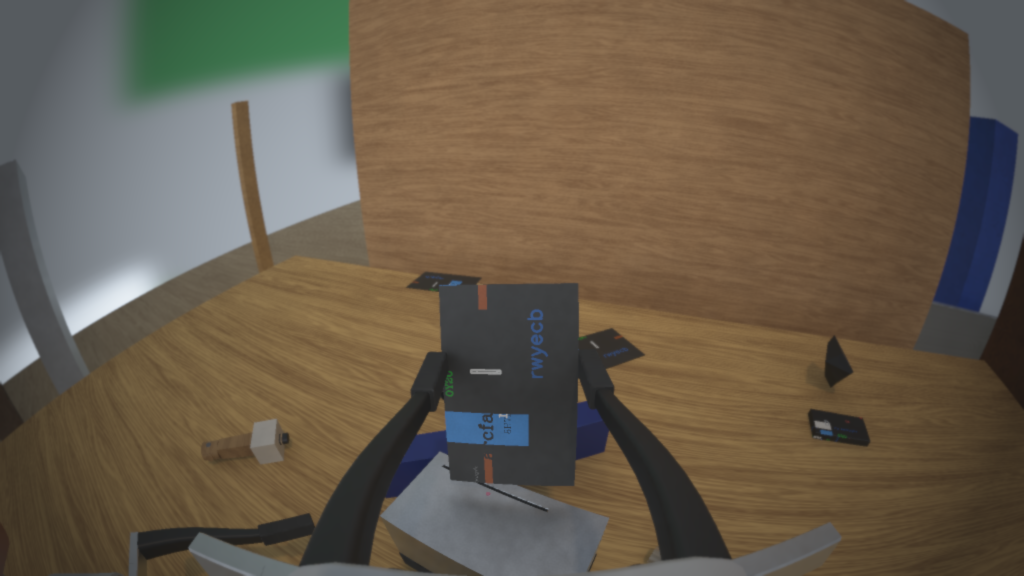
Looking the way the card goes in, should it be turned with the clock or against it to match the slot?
With it
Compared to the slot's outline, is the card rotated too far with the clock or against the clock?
against
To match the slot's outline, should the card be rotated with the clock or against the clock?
with
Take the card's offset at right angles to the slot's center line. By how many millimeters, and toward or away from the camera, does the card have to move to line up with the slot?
3.7 mm away from the camera.
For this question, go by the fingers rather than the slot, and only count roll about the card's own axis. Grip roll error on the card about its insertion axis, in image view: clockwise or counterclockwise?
clockwise
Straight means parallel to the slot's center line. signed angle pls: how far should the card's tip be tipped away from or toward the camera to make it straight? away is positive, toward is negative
+23°
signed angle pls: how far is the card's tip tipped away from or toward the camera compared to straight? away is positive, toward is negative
-23°
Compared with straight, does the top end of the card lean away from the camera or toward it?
away
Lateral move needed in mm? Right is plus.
-8.4 mm
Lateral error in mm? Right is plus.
8.4 mm
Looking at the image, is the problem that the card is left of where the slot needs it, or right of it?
It's right of it.
